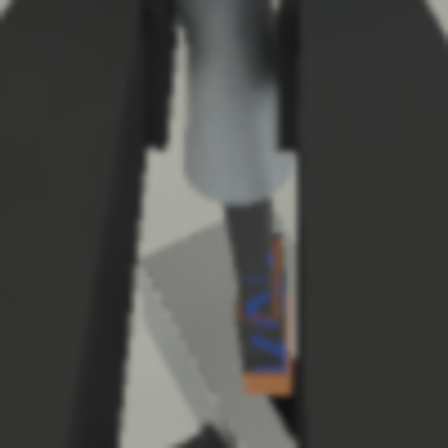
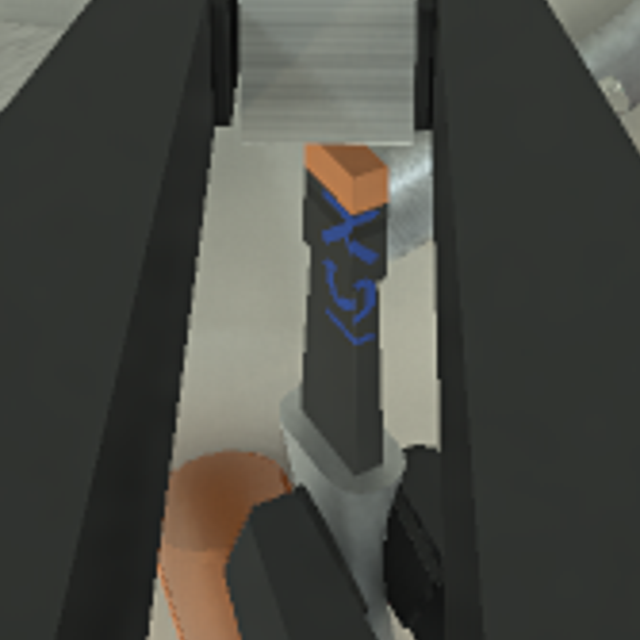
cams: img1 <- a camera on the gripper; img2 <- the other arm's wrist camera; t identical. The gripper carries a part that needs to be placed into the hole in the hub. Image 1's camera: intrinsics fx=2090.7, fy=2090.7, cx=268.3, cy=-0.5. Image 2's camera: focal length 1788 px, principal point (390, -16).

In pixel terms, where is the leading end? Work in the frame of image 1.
(268, 353)
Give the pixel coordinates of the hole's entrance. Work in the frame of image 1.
(288, 391)
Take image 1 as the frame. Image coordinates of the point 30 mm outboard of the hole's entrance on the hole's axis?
(296, 251)
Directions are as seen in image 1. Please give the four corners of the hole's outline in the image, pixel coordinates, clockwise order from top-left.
(245, 360), (284, 341), (331, 422), (291, 442)
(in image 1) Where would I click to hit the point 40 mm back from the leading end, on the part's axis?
(236, 78)
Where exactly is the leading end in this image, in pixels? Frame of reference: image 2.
(346, 147)
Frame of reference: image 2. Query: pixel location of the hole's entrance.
(332, 86)
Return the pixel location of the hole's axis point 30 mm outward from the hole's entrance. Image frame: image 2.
(330, 378)
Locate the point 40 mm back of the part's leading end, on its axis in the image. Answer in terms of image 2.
(340, 469)
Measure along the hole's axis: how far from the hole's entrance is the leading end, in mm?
6.8 mm
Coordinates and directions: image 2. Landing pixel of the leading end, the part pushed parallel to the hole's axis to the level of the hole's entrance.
(346, 78)
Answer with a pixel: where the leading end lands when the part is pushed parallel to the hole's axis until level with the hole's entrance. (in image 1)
(267, 382)
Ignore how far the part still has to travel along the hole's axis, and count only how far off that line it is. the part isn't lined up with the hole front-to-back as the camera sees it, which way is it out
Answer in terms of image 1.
back, away from the camera
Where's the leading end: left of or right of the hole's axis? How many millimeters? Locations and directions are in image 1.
Left, 2.0 mm
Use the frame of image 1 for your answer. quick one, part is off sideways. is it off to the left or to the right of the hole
to the left
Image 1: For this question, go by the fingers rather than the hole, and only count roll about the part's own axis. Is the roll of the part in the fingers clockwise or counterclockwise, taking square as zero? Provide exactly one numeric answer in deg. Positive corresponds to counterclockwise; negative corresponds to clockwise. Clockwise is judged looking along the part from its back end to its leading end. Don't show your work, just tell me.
-0.4
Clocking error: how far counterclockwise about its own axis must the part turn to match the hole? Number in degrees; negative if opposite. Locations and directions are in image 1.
28.9
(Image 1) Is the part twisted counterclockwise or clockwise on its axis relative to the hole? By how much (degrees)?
Clockwise, 28.9°
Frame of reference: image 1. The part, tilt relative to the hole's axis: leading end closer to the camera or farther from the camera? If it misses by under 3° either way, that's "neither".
Closer
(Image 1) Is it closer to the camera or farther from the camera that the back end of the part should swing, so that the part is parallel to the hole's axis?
Closer
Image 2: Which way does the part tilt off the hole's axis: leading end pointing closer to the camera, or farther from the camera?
Closer
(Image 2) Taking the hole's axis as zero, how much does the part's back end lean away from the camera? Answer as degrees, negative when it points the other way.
9.2
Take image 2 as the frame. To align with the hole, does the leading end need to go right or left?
Left
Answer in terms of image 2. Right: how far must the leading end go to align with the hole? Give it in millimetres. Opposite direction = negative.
-1.3
